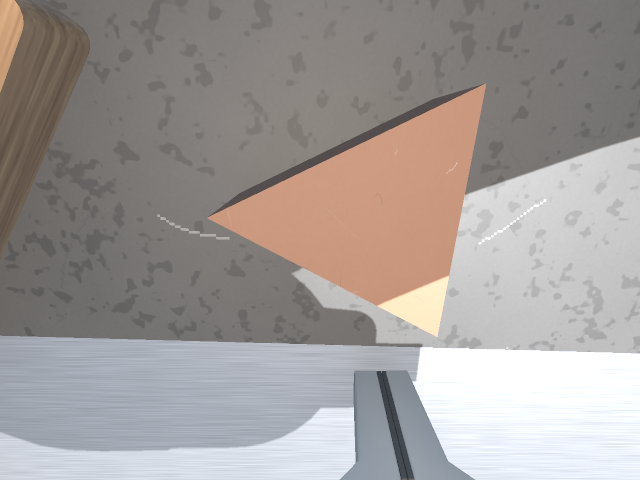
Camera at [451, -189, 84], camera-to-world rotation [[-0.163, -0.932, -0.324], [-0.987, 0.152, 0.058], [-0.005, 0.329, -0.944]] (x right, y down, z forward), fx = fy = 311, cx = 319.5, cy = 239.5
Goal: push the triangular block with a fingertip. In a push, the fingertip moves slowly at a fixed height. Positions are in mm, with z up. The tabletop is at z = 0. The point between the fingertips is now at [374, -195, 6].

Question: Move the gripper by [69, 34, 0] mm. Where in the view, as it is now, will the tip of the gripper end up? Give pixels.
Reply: [218, 185]

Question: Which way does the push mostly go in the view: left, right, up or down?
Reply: up

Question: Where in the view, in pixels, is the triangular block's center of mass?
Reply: [365, 208]

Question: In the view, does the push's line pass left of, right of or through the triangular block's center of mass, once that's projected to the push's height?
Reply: Left of it

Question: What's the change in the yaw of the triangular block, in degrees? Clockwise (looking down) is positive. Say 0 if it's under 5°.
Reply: 17
